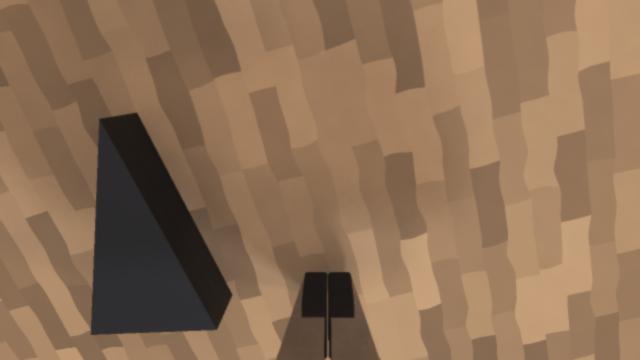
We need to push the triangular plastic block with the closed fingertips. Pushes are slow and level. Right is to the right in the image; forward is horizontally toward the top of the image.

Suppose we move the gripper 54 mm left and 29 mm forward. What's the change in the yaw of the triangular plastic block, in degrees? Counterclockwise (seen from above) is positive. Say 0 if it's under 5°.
23

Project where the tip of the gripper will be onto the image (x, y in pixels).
[147, 203]

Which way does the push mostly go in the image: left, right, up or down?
left

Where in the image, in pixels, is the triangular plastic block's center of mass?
[152, 255]
